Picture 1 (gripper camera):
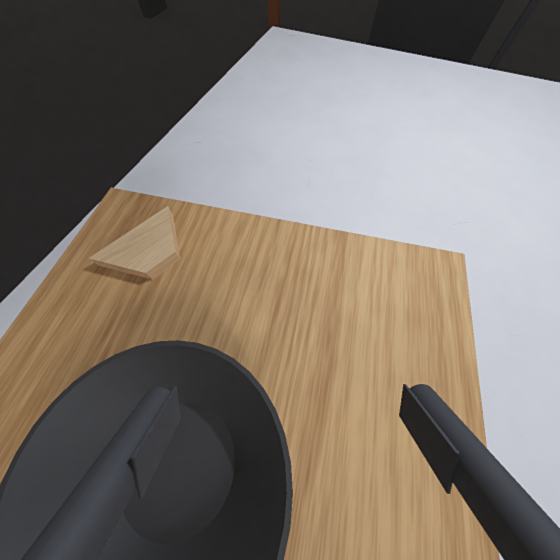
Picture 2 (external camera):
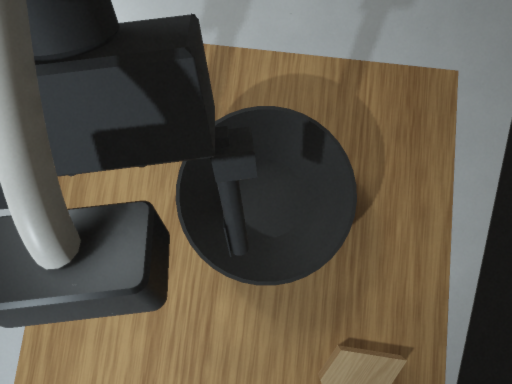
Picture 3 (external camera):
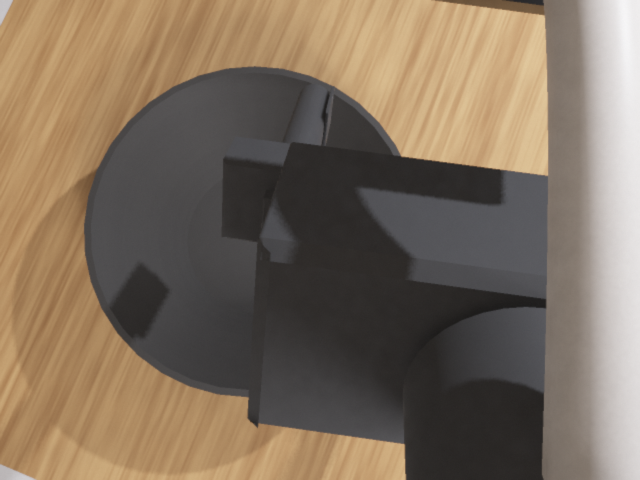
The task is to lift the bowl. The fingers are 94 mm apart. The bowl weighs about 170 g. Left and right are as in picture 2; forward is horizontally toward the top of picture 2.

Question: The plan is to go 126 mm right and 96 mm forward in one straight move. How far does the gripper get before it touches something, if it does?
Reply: All the way
